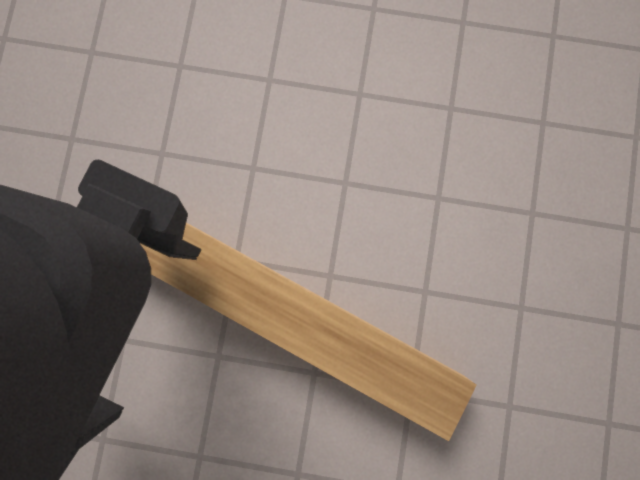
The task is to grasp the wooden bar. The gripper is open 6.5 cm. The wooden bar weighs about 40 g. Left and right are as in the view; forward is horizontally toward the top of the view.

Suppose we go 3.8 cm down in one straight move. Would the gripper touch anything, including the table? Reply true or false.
true
